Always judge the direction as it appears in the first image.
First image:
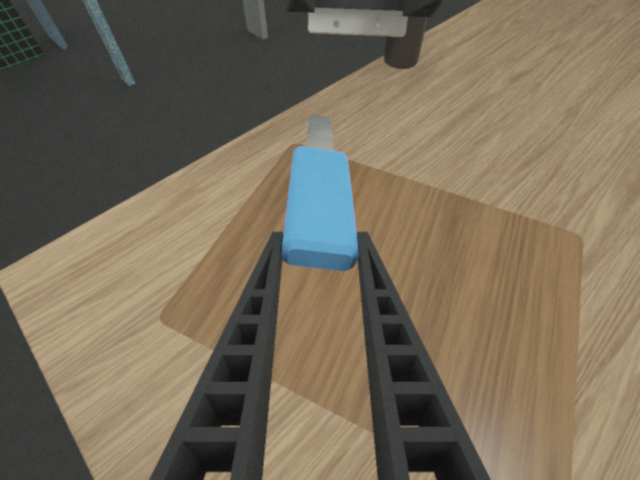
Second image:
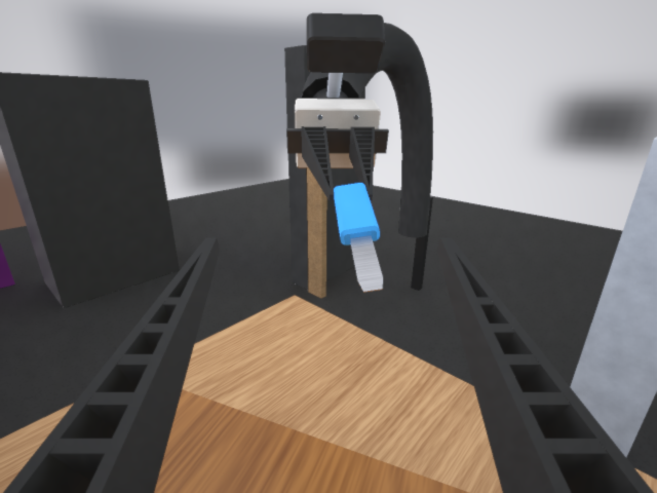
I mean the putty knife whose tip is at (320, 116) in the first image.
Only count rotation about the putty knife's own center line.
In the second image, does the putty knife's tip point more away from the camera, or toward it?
toward
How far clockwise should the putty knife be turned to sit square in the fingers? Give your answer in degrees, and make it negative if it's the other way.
-9
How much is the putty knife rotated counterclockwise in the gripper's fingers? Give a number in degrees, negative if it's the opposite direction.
-9
